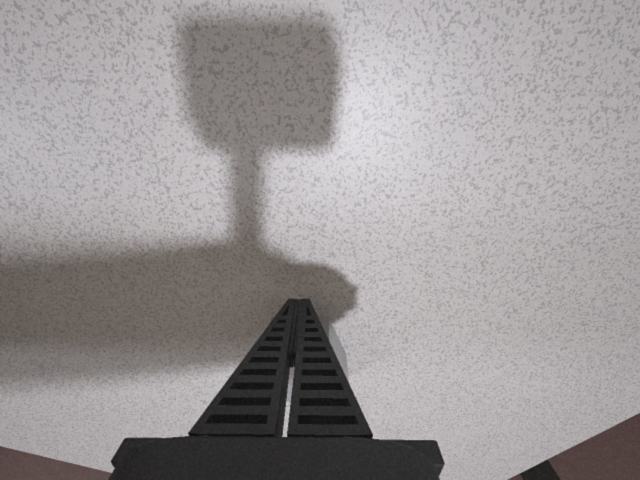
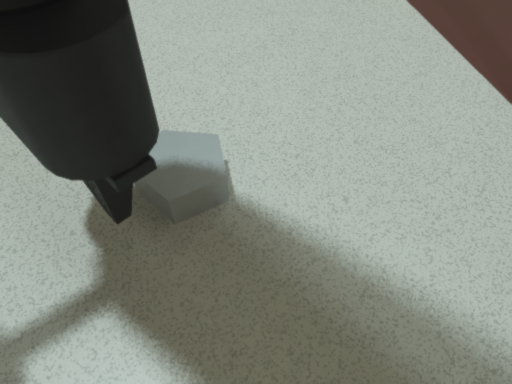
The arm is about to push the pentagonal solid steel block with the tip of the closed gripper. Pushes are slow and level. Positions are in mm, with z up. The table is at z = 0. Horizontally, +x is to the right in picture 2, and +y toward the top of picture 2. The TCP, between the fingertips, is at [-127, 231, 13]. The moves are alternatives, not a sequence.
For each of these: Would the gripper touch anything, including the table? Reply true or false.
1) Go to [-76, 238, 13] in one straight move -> true
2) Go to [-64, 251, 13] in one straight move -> true
